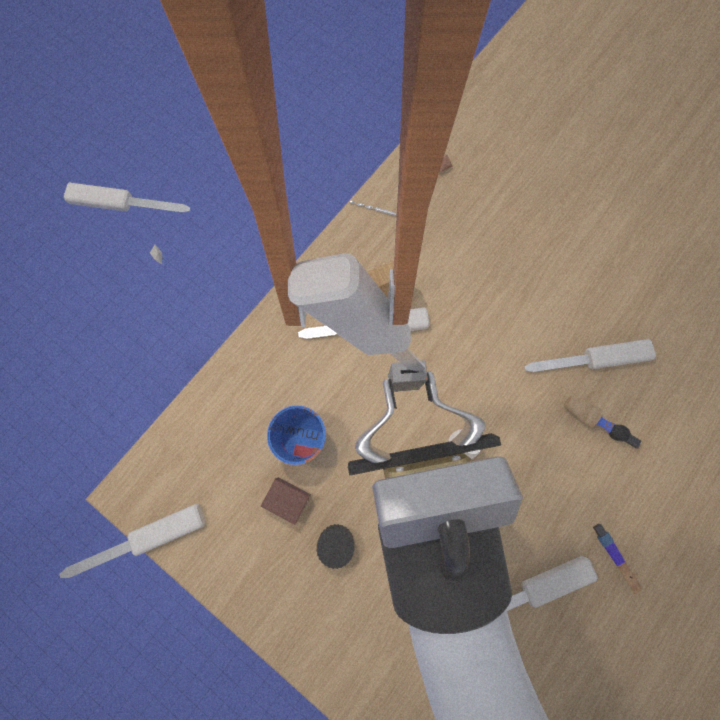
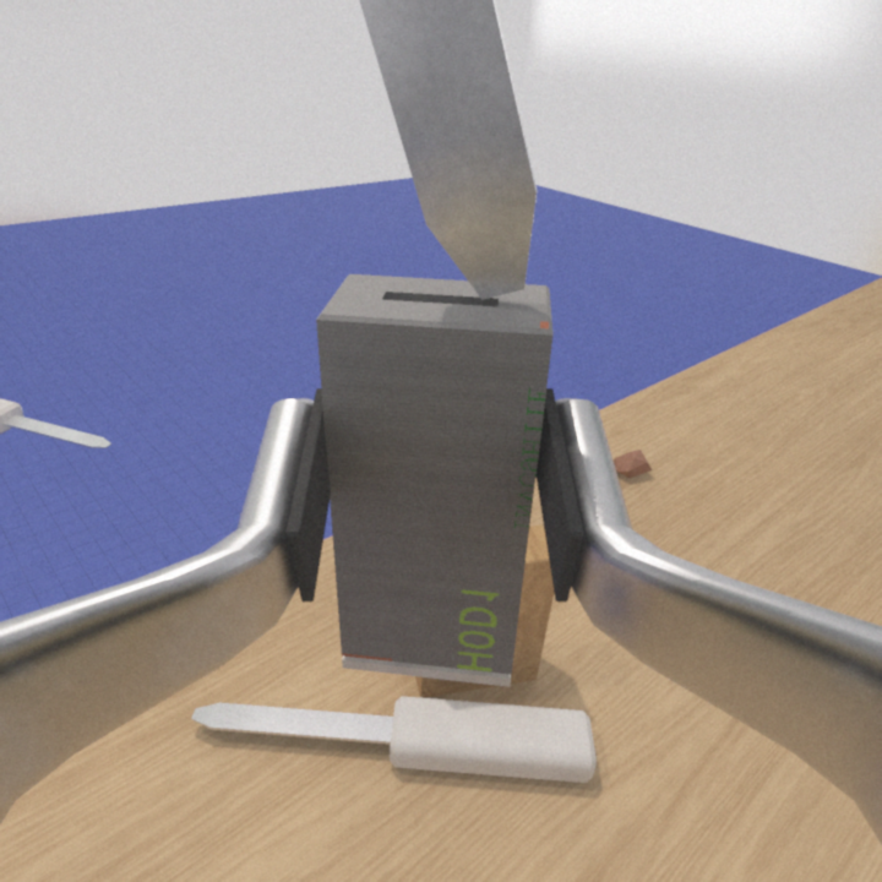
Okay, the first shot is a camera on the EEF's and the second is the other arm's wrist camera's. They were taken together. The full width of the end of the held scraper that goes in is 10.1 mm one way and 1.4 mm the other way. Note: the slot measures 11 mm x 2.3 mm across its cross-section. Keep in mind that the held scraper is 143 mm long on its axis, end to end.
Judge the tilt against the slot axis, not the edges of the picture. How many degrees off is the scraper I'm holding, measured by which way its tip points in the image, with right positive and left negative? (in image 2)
18.5°

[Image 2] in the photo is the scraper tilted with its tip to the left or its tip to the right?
right

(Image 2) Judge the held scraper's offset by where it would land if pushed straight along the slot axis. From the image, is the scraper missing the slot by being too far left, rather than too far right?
No

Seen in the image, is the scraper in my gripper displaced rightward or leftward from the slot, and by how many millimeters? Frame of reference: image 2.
Rightward, 5.9 mm

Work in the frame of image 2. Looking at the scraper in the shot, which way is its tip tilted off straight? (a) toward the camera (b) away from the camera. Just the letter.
a
